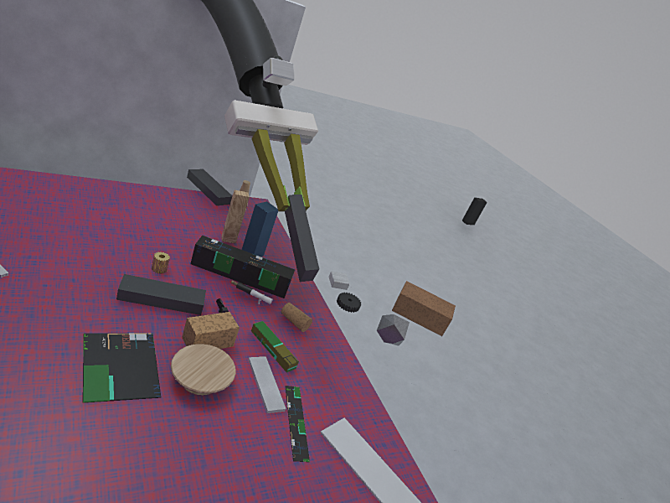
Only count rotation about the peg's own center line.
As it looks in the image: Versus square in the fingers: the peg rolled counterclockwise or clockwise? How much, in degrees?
15 degrees counterclockwise

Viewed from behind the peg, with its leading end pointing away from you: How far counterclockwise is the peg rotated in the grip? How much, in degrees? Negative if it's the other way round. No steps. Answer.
-15
